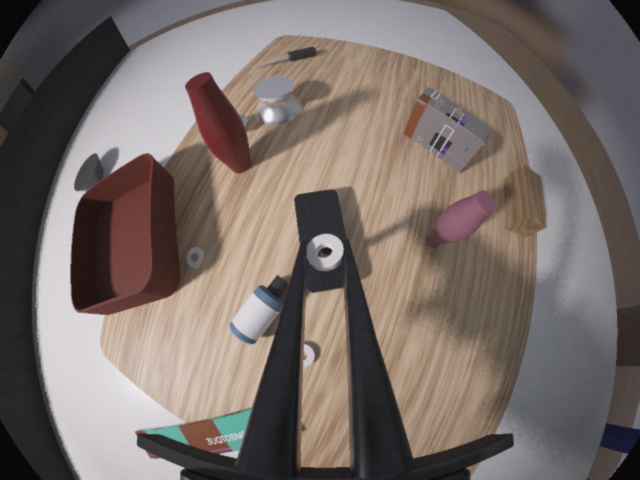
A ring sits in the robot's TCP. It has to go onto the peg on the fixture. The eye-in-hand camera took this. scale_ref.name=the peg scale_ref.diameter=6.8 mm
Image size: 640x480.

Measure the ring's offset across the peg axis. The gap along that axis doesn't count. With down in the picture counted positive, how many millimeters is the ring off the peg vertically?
5.8 mm
